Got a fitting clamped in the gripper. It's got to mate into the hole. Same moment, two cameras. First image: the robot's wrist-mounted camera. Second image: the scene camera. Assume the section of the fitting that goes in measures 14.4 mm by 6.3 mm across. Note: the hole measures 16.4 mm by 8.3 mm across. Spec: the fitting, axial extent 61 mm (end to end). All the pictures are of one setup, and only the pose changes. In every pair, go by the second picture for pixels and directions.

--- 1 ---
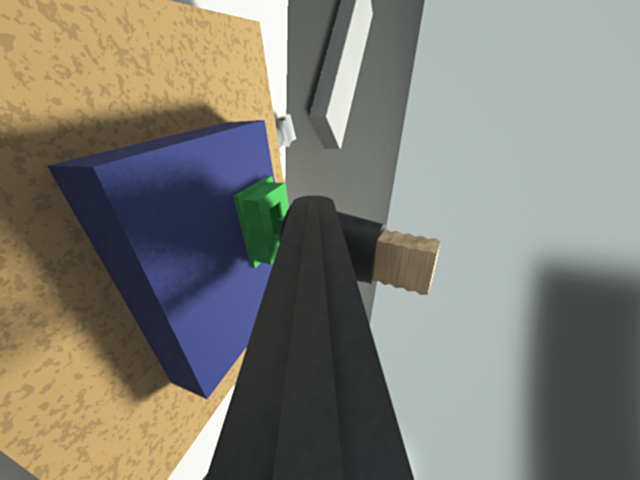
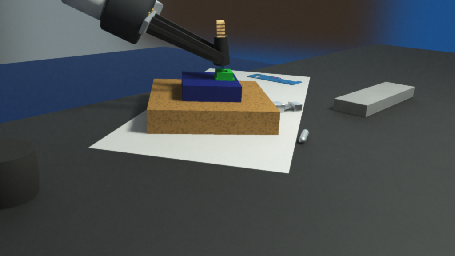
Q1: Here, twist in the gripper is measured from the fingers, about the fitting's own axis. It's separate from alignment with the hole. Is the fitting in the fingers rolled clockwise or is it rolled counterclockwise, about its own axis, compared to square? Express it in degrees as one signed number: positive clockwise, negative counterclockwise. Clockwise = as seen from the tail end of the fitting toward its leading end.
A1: 0
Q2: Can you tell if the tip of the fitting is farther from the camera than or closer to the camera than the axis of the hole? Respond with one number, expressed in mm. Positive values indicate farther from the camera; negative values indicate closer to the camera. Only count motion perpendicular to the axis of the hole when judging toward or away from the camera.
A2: -2.6
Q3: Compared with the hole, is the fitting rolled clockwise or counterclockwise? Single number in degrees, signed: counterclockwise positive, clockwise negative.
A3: -4
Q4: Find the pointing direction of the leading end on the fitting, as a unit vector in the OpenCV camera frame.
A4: [0.02, 0.93, 0.37]
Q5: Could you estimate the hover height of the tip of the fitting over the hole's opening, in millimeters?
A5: 3.7

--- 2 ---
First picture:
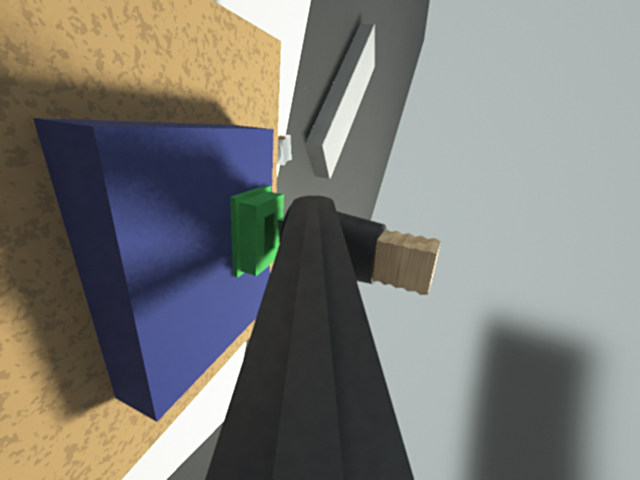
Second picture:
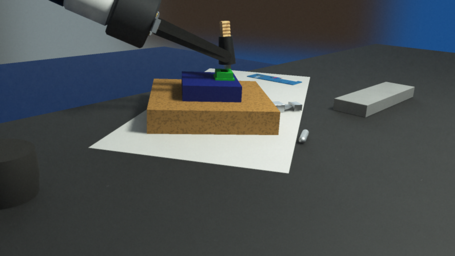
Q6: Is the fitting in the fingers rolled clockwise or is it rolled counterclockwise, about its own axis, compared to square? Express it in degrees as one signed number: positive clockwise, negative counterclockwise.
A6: 0
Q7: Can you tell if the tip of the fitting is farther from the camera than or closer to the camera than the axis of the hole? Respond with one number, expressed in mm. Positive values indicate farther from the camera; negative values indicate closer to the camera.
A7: 0.6
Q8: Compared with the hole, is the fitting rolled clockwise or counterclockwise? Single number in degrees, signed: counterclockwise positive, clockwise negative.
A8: 6
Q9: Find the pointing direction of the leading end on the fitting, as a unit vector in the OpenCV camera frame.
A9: [0.06, 0.96, 0.26]
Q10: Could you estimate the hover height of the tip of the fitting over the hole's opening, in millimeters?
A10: 3.3

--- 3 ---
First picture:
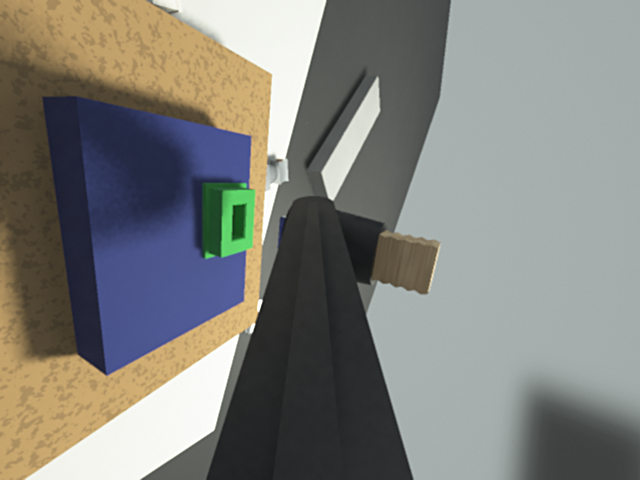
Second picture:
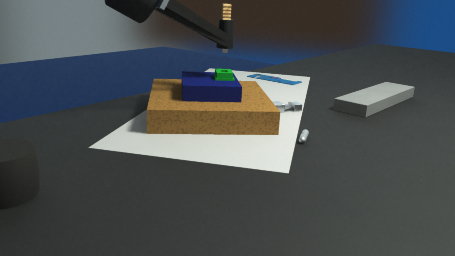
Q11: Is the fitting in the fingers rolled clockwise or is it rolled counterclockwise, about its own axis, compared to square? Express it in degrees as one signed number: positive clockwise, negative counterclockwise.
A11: 14
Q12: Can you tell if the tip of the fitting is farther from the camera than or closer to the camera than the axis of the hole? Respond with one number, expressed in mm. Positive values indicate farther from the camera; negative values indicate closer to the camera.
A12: 0.3
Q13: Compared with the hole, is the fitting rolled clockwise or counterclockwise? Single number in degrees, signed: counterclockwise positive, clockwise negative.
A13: 0
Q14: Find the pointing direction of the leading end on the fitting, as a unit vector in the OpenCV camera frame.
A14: [-0.05, 0.95, 0.30]
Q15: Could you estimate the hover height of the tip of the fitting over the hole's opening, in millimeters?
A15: 24.5

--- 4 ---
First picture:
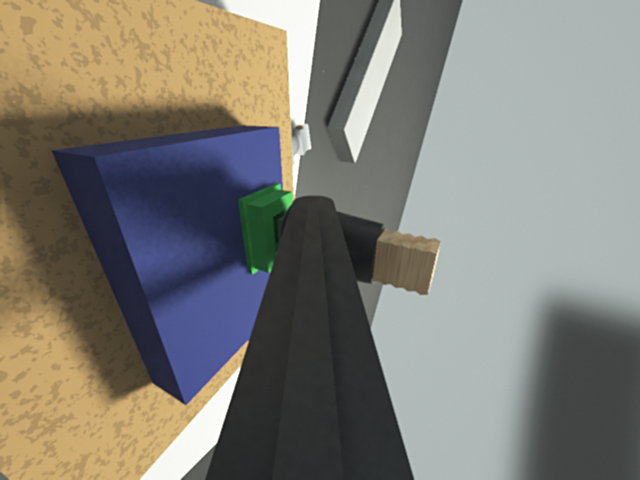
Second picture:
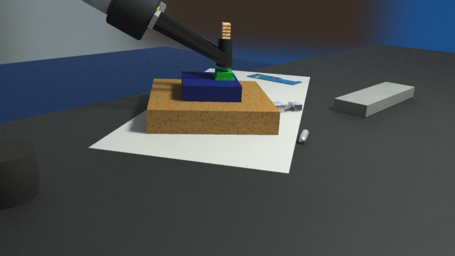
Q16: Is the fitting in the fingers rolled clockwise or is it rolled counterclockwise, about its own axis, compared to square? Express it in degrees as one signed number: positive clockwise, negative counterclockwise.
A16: 0
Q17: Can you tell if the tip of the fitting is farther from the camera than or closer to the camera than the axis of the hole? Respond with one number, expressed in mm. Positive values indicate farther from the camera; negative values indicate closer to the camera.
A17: 0.0
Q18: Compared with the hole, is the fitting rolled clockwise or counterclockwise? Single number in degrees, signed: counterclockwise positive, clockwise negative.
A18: 0
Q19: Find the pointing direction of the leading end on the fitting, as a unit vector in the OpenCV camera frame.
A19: [-0.05, 0.95, 0.30]
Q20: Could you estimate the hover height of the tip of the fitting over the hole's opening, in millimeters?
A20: 0.8

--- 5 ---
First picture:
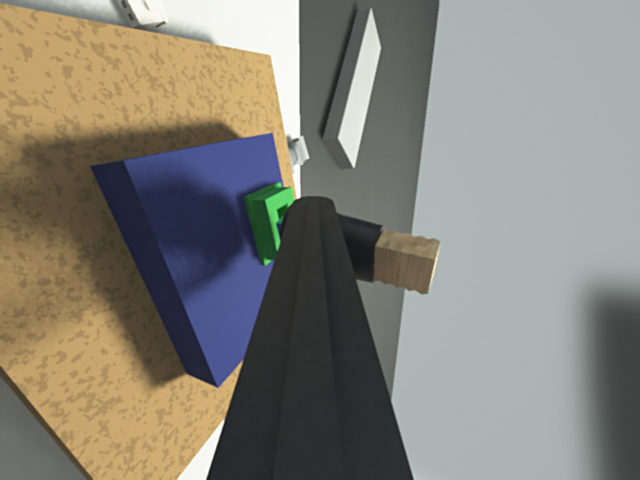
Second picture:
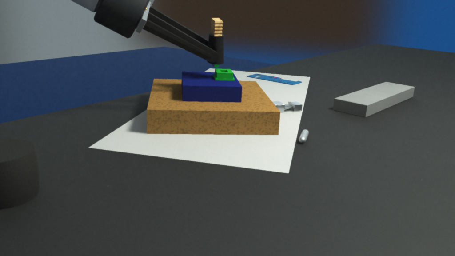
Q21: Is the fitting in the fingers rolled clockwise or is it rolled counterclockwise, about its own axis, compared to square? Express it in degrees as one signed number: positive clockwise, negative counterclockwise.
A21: -12
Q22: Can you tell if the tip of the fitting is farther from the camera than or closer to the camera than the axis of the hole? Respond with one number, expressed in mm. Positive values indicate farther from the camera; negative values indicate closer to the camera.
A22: -0.5
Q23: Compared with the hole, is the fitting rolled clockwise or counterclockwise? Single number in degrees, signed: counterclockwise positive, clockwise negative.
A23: 12
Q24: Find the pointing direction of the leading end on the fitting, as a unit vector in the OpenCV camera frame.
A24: [-0.05, 0.89, 0.46]
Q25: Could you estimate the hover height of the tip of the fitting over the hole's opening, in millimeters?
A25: 6.5

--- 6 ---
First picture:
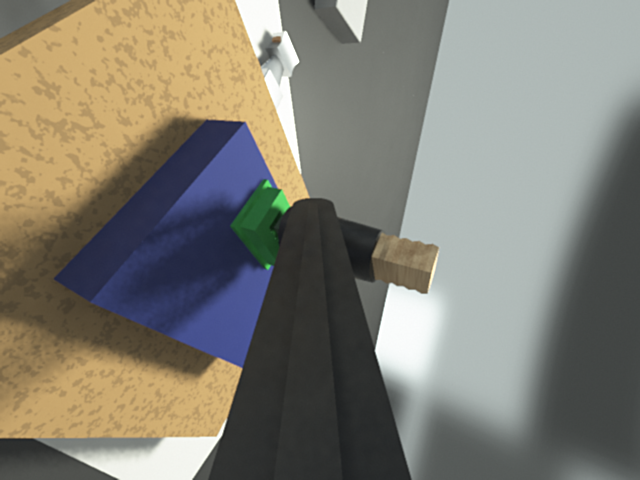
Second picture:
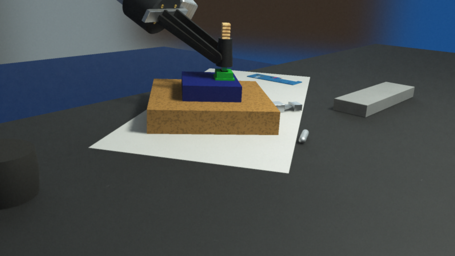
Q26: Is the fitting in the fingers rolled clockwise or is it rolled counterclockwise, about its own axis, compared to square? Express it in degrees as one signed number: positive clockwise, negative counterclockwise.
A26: -30
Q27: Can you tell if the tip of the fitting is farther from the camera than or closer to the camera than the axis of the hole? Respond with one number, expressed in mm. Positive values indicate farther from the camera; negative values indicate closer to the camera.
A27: 0.0
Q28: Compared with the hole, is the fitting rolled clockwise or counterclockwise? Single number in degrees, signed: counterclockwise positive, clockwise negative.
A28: 0
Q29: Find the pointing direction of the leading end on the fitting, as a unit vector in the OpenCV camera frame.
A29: [-0.05, 0.95, 0.30]
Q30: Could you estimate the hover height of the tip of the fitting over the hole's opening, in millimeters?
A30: 0.7
